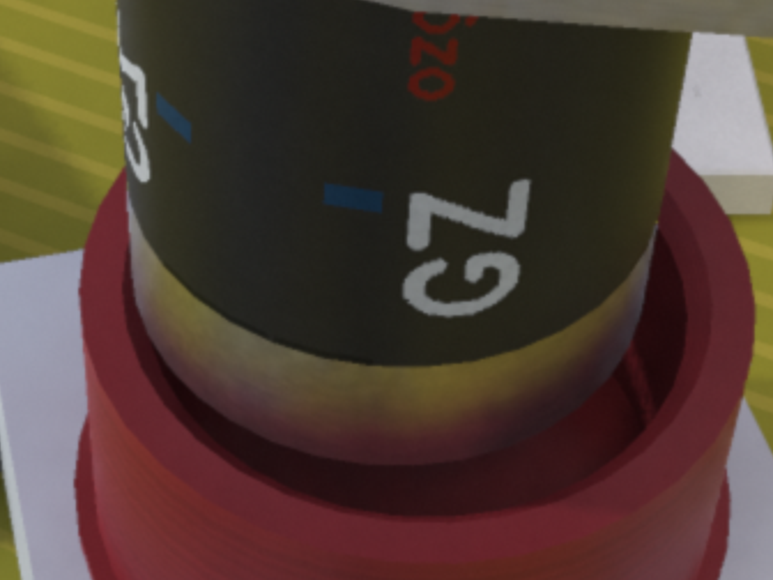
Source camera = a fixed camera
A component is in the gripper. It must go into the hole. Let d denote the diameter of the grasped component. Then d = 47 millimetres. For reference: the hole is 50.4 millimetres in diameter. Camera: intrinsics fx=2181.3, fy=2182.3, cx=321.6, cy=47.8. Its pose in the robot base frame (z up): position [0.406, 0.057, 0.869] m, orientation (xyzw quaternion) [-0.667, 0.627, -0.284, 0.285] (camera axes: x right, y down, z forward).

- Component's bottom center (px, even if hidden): (386, 271)
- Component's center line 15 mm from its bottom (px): (394, 157)
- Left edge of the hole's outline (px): (147, 257)
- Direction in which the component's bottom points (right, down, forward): [-0.02, 0.74, 0.68]
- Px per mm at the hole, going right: 10.8
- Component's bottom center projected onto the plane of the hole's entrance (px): (386, 272)
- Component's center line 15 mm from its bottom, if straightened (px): (394, 157)
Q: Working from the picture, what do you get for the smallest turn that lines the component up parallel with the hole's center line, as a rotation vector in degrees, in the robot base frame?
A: [0, 0, 0]
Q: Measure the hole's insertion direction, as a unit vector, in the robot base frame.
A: [0.00, 0.00, -1.00]
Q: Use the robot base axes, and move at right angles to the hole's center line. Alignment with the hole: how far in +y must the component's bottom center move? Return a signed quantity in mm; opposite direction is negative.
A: -3
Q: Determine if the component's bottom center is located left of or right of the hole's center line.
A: Left
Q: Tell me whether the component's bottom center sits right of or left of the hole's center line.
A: Left
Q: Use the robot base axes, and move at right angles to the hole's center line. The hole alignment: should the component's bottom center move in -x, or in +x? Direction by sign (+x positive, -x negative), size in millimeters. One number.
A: 0
